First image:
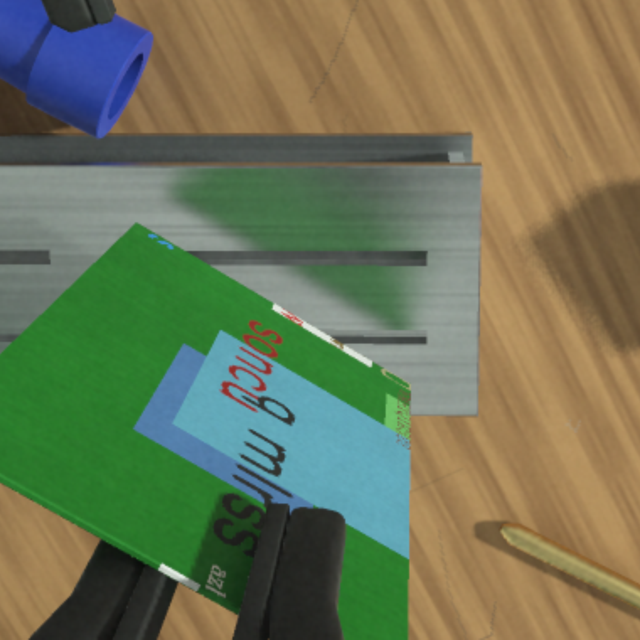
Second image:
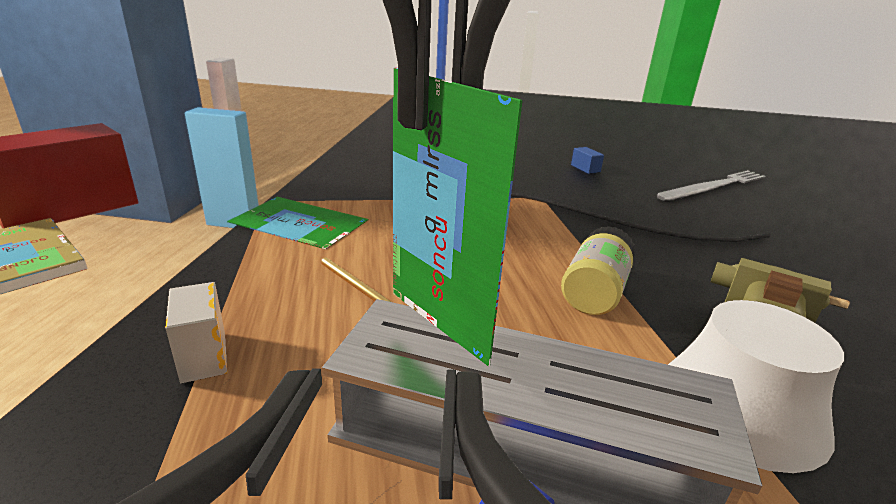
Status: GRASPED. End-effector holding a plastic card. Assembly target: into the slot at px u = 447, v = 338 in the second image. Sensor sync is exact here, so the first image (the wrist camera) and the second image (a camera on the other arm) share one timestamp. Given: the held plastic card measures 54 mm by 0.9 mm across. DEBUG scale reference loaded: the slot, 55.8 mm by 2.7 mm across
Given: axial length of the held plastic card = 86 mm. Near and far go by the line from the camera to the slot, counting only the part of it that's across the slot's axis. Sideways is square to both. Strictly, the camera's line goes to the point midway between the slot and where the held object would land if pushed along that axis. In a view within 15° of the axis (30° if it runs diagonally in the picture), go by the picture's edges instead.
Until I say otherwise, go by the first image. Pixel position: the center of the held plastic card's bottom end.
x=274, y=305
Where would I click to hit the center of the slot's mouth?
x=273, y=336
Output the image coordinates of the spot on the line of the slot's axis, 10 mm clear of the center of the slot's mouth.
x=266, y=355
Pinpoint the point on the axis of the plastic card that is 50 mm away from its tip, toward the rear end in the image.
x=227, y=423
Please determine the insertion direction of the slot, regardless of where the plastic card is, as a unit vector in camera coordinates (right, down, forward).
[0.03, -0.24, 0.97]
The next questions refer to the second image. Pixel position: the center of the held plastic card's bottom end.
x=437, y=326
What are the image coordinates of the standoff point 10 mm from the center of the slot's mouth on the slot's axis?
x=449, y=317
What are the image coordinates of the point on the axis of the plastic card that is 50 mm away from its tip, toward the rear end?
x=443, y=199
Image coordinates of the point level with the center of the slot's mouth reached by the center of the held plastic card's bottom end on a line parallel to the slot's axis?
x=435, y=352
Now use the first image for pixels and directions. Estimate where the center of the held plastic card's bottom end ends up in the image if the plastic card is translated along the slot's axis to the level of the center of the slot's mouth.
x=282, y=285
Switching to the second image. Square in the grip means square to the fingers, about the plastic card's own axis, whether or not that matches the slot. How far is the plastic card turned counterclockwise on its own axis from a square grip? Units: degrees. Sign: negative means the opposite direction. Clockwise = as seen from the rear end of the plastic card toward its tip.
-32
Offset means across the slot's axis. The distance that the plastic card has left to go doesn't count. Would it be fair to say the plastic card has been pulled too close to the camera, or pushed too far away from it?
pulled
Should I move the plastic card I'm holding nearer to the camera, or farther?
I should move it farther.
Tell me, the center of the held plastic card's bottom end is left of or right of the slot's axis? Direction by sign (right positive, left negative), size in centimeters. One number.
-0.4
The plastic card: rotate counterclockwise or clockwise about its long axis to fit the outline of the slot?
counterclockwise
